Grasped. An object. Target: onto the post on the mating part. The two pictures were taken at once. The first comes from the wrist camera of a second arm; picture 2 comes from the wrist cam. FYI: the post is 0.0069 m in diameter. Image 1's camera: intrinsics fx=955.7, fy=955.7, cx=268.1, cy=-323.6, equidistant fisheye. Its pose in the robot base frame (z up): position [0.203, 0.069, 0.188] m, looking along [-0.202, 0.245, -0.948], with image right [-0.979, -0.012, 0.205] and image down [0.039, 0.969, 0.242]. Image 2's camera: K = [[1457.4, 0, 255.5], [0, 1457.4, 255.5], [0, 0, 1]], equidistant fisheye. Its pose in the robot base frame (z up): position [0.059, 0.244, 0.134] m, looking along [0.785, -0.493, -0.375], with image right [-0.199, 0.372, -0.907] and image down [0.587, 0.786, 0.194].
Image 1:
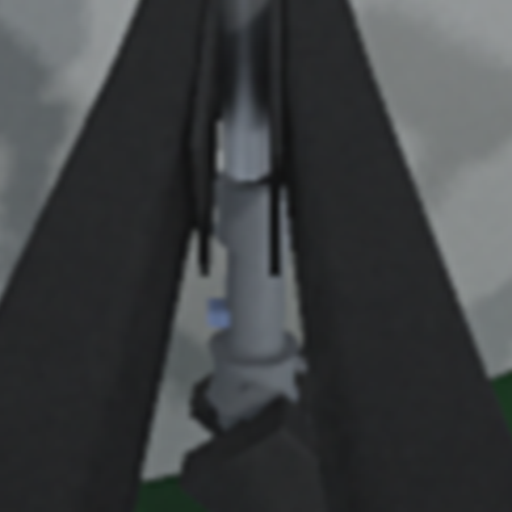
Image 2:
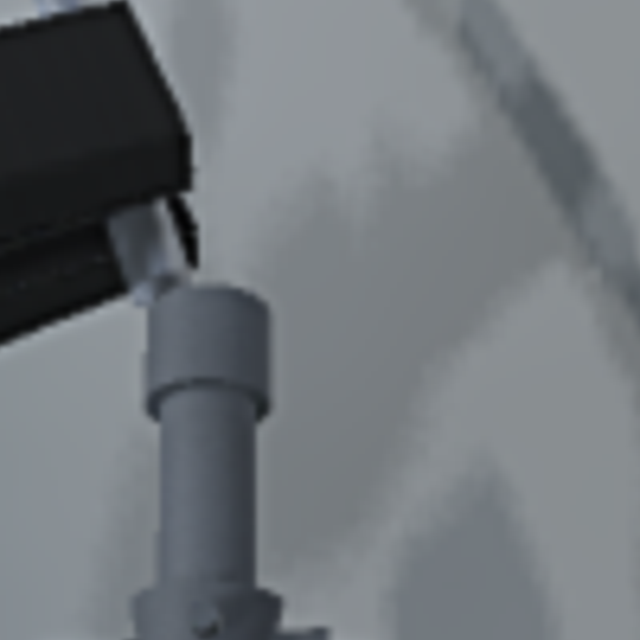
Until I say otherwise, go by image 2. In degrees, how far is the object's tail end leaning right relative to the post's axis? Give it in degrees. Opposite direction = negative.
-18
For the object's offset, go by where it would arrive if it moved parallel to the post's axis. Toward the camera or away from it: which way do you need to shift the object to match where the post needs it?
Away
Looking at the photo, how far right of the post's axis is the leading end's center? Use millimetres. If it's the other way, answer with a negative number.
+3.7
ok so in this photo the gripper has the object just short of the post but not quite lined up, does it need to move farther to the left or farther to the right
farther to the left
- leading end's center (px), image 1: [258, 175]
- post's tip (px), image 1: [246, 173]
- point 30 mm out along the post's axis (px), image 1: [249, 305]
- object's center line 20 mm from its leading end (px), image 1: [255, 287]
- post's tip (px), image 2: [166, 302]
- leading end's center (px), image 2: [208, 313]
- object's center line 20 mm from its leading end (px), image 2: [207, 493]
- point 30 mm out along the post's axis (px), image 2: [256, 557]
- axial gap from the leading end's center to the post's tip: 3.6 mm
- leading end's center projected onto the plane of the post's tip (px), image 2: [198, 284]
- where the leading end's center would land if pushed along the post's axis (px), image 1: [258, 158]
